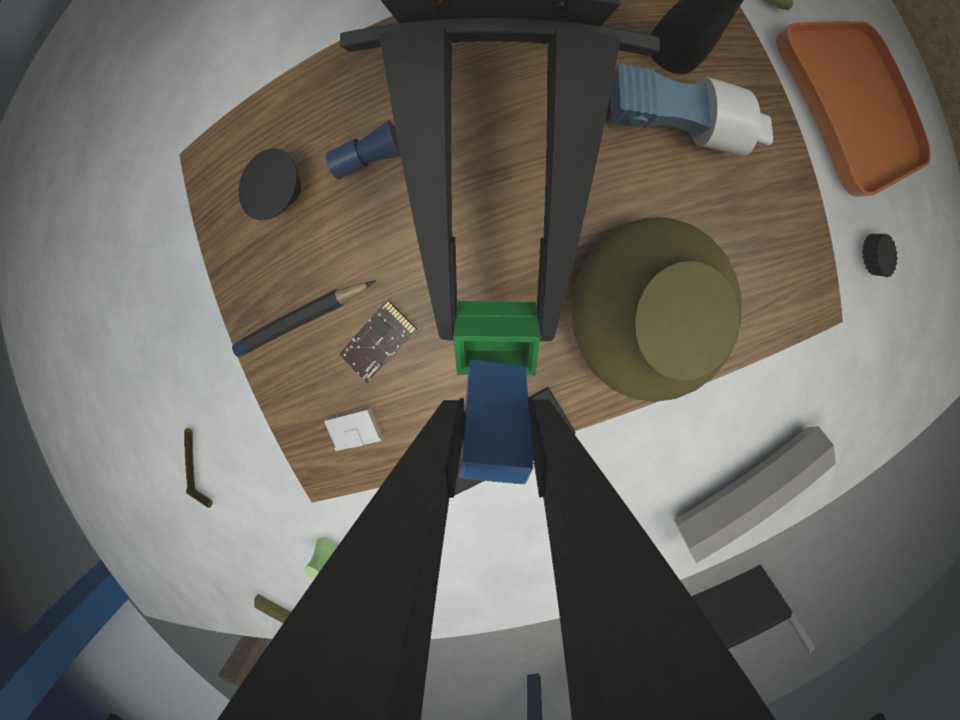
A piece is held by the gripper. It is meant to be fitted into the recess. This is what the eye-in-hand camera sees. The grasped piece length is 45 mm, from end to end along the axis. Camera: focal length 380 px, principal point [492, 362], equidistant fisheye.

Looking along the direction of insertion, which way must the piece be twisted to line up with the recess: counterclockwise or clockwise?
counterclockwise
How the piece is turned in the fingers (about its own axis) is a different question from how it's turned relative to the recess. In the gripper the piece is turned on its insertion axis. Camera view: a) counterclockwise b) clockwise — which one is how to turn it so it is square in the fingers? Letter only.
a
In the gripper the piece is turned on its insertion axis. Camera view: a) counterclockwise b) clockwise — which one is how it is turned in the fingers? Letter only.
b
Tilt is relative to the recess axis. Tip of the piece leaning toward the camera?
No
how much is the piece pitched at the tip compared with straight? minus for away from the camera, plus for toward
-3°
